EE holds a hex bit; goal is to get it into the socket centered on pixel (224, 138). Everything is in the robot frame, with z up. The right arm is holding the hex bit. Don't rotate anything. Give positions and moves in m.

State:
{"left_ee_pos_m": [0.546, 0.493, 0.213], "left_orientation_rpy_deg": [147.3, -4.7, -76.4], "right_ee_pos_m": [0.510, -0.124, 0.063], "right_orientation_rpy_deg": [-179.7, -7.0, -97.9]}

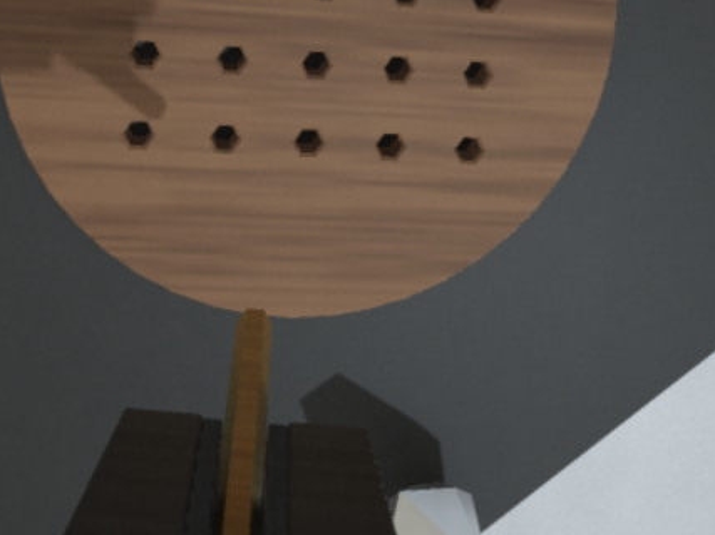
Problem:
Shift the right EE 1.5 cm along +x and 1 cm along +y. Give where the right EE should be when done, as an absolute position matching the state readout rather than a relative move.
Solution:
[0.525, -0.114, 0.063]
